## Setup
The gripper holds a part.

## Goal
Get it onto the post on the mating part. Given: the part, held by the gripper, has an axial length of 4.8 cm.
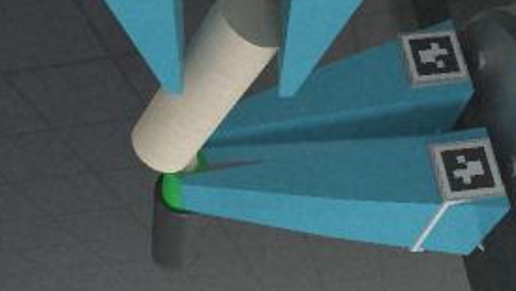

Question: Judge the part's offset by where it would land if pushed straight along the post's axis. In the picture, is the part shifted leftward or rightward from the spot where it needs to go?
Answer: It's shifted leftward.

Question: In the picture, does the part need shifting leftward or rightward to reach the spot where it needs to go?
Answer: It needs shifting rightward.

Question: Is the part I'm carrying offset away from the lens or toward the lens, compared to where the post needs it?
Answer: It's offset toward the lens.

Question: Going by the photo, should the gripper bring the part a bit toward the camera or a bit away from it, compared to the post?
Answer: A bit away from the camera, 4.3 mm.

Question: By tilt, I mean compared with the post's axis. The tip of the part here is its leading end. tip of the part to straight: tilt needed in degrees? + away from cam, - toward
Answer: +8°

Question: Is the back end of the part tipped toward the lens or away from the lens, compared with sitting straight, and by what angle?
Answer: Away from the lens, 8°

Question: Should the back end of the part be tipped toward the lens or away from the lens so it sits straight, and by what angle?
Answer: Toward the lens, 8°

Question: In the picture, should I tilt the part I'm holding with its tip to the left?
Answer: No
